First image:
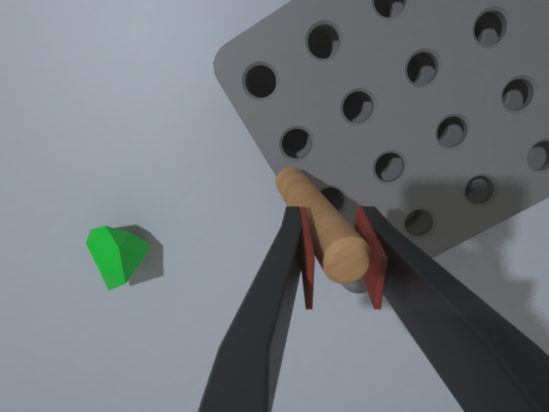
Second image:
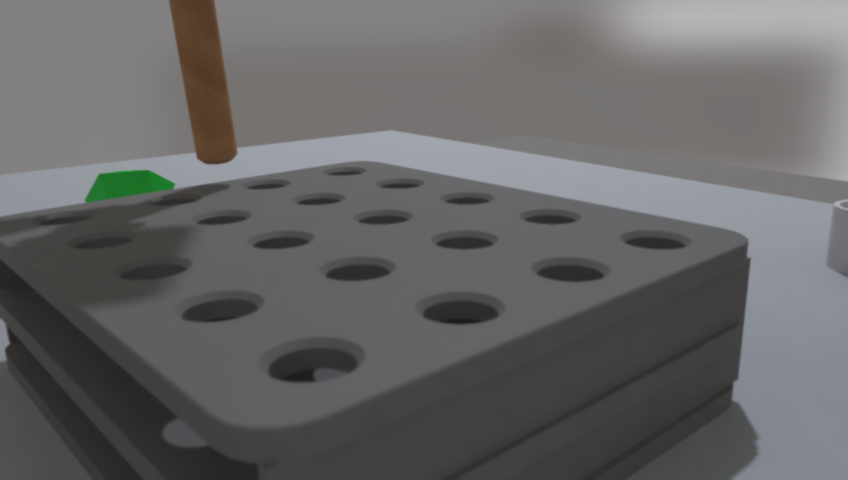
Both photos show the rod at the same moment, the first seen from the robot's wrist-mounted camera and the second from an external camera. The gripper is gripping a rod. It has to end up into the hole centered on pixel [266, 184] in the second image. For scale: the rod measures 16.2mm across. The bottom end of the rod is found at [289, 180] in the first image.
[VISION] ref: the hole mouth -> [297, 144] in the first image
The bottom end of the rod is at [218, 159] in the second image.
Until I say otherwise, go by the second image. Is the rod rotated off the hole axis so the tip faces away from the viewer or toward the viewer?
Away

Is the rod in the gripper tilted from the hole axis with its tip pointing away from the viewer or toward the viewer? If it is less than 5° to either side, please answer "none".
Away

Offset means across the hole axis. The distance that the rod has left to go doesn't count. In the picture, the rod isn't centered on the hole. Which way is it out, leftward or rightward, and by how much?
Leftward, 18 mm

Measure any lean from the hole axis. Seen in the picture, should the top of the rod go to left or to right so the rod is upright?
right

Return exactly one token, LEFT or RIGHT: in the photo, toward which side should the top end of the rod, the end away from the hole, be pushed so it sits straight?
RIGHT

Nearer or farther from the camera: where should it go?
nearer
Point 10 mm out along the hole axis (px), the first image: [298, 146]
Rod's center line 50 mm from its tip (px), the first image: [311, 210]
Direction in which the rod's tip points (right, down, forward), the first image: [-0.15, -0.31, 0.94]
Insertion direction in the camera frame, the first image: [0.00, -0.27, 0.96]
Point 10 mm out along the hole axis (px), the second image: [264, 160]
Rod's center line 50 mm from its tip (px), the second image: [197, 34]
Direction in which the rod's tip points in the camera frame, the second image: [0.04, 0.91, 0.41]
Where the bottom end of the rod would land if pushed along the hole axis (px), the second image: [220, 184]
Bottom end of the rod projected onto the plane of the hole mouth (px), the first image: [288, 176]
